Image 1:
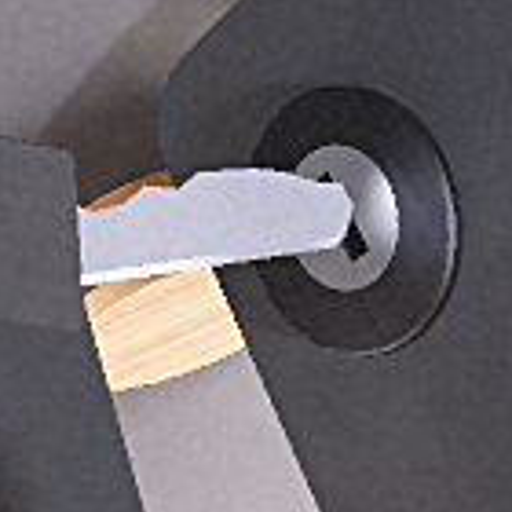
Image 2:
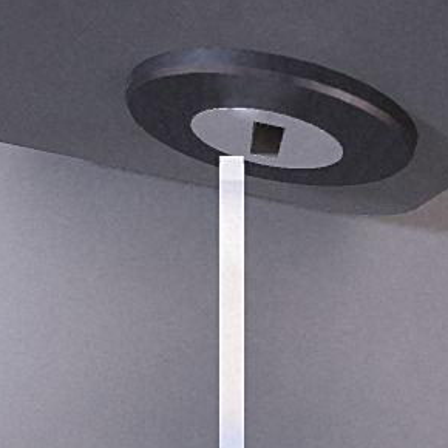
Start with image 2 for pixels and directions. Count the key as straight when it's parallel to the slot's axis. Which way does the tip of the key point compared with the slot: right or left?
Left

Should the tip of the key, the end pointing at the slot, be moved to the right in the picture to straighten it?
Yes

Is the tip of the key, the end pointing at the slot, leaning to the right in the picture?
No

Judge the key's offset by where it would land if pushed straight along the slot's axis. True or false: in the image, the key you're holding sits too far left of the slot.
True

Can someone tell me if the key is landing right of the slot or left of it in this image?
It's landing left of it.
